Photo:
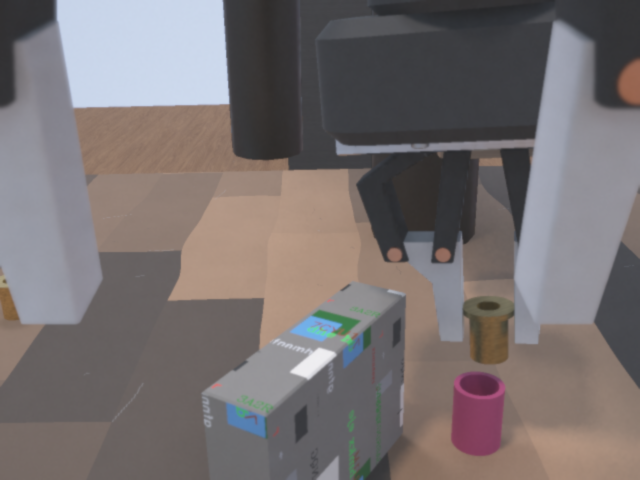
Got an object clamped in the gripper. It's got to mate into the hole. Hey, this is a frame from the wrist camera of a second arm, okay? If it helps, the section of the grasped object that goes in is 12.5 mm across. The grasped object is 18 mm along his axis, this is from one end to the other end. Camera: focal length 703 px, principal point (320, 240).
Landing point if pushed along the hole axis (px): (487, 375)
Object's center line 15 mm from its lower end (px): (488, 314)
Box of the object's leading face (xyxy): [470, 347, 508, 364]
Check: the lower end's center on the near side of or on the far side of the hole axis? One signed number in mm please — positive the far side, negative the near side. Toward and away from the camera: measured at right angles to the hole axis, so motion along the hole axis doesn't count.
+6.2
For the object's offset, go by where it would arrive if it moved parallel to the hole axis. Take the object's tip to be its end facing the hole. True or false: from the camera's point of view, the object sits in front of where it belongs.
False
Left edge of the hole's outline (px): (459, 382)
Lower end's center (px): (489, 355)
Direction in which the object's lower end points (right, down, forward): [0.09, 0.95, 0.31]
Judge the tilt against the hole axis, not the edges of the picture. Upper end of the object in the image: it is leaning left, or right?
left
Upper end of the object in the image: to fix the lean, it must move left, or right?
right
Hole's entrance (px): (479, 384)
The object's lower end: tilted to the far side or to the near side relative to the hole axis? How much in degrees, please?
Near side, 2 deg
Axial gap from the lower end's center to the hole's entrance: 7.7 mm
